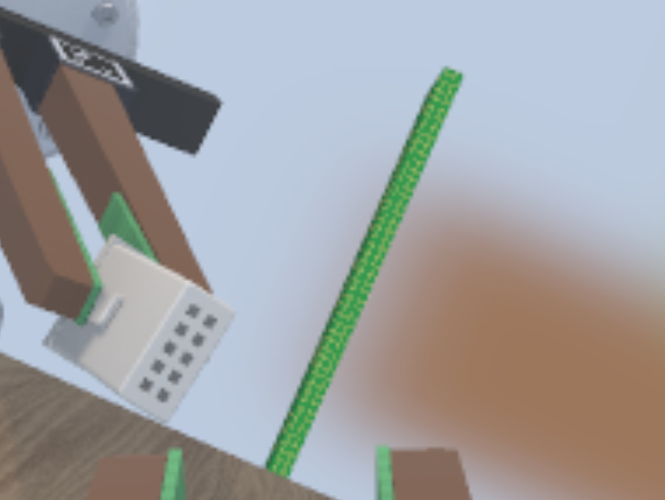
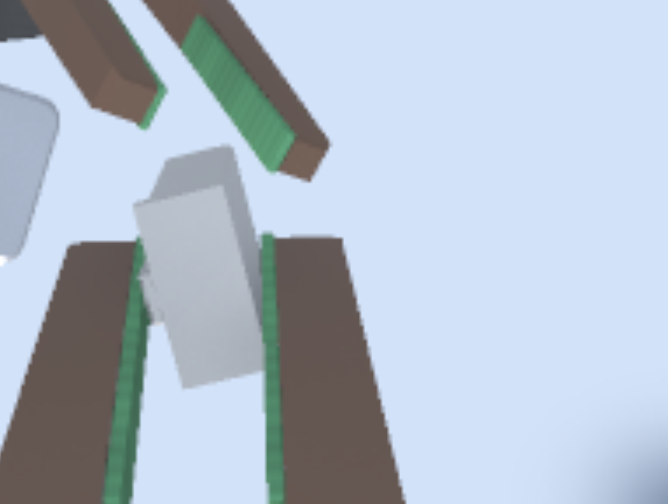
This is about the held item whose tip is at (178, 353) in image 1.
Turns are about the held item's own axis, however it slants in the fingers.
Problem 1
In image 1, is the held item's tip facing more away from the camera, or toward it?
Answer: Toward
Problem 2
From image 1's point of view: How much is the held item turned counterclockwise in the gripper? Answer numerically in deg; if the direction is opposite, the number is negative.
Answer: -13
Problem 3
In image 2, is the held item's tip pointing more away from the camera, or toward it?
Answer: Away
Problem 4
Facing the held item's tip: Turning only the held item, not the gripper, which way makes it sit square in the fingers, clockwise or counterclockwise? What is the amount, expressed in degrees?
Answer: Counterclockwise, 13°
